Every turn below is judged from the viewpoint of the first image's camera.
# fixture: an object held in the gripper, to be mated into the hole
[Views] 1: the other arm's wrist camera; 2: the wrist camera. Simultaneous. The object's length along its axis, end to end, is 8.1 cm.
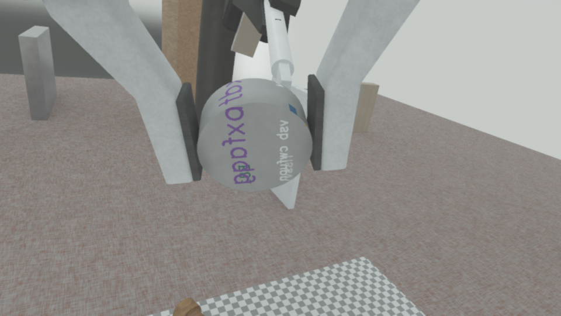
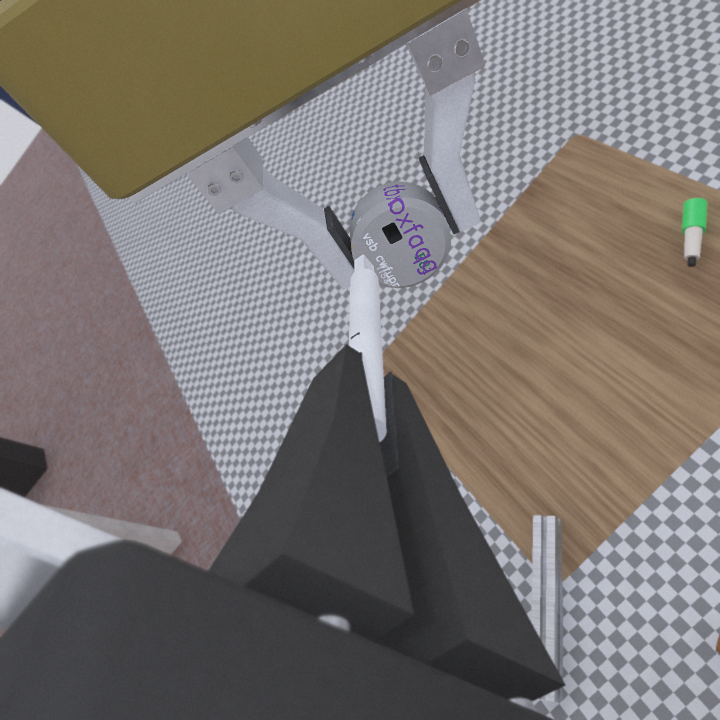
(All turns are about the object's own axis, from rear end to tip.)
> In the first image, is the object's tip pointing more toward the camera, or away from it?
Toward

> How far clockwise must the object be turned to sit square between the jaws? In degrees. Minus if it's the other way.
13
